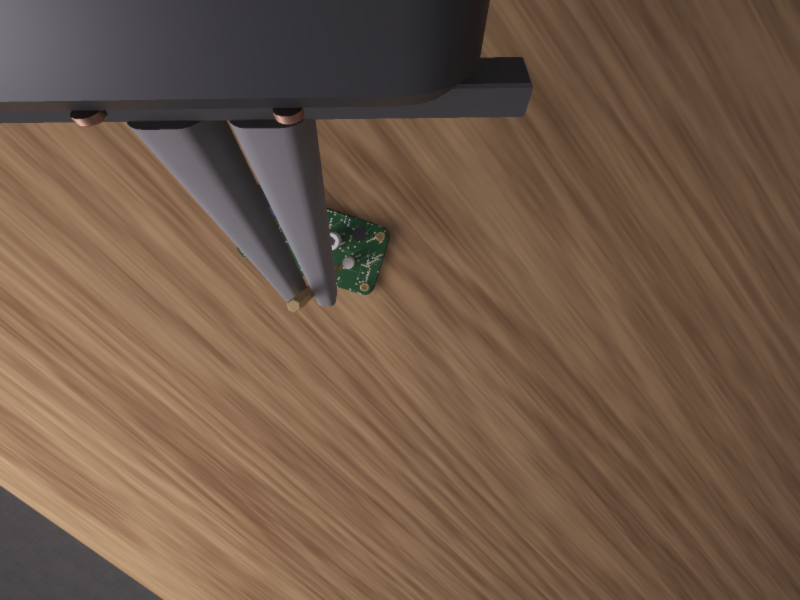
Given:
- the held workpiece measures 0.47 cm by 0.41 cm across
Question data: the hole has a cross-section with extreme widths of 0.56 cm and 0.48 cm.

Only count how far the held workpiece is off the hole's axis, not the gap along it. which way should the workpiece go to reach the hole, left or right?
left
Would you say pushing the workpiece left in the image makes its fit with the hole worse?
No
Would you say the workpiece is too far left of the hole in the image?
No
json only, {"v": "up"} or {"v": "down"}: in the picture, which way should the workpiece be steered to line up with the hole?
{"v": "up"}
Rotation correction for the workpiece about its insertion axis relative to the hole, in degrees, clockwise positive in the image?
+19
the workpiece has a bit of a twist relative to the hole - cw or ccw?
ccw
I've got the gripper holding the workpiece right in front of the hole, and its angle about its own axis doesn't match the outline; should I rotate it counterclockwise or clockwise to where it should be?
Rotate it 19° clockwise.
